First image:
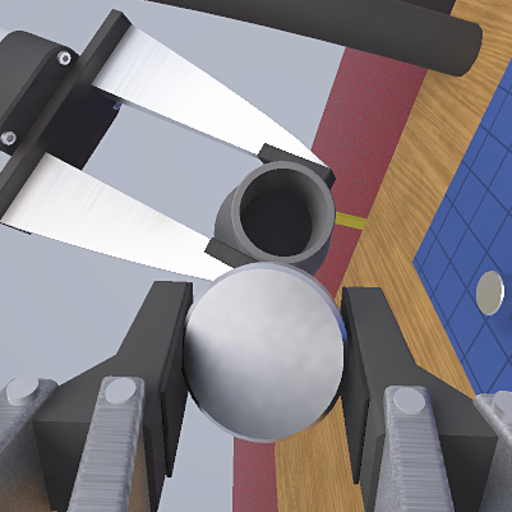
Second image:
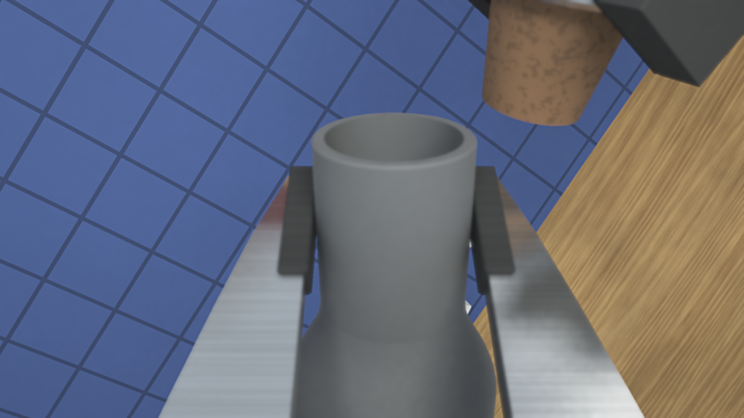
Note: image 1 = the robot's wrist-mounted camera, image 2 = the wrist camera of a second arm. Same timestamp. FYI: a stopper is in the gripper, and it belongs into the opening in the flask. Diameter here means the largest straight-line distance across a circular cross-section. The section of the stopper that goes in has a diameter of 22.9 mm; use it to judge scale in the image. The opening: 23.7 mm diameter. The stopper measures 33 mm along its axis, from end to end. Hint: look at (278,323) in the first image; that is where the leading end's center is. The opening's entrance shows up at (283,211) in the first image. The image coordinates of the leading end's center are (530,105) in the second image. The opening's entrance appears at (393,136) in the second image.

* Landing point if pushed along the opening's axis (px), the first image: (277,323)
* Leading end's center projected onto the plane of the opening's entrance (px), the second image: (529,113)
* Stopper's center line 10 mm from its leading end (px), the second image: (546,52)
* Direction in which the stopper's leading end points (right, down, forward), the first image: [0.12, 0.17, 0.98]
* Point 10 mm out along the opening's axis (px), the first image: (286,205)
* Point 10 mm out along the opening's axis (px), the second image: (394,77)

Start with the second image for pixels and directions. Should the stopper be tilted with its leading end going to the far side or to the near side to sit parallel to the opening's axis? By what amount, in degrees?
4° to the near side

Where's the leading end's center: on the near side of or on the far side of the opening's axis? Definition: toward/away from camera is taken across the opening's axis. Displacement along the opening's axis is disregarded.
Far side

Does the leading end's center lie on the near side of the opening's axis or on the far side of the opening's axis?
Far side
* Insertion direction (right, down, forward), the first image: [-0.04, 0.25, 0.97]
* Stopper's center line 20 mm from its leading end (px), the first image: (269,338)
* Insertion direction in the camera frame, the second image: [0.01, 0.90, 0.44]

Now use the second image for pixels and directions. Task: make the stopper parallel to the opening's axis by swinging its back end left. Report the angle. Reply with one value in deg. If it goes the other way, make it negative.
9

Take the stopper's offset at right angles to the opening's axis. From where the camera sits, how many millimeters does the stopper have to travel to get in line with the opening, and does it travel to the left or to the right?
23.6 mm, to the left

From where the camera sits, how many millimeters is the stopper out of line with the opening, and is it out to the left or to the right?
23.6 mm, to the right

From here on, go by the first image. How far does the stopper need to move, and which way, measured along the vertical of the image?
28.4 mm toward the top

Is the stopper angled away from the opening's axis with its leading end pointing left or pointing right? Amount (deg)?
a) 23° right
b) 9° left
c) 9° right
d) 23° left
c
